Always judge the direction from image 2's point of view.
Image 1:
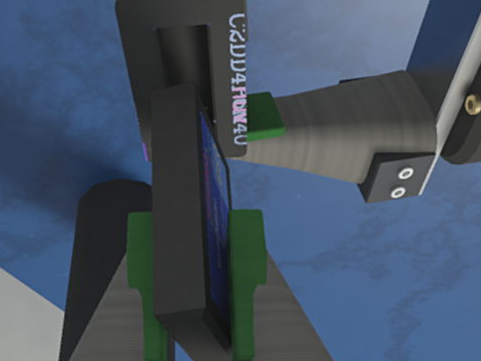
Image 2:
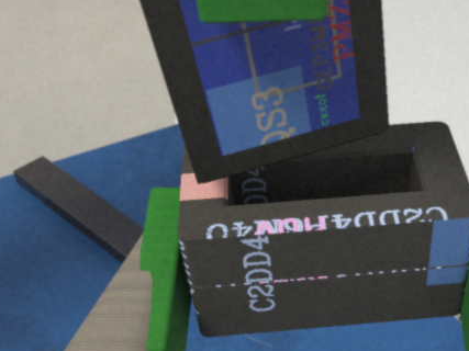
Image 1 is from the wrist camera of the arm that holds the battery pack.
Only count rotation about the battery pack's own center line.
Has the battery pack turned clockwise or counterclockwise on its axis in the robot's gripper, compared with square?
Counterclockwise
